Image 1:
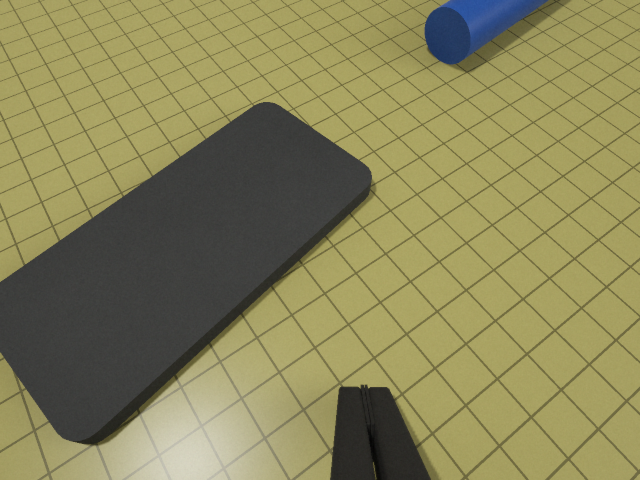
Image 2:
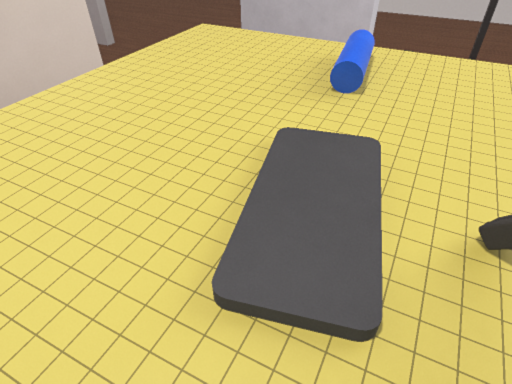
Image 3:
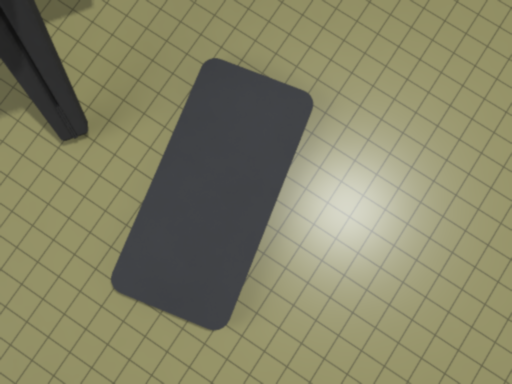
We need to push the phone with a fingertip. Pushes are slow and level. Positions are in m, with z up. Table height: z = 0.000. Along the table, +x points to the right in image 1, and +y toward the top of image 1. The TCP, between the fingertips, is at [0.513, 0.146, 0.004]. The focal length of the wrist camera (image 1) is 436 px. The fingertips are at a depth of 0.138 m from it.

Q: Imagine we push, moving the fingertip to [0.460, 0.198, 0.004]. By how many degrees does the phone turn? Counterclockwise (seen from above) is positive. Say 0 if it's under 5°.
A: 0
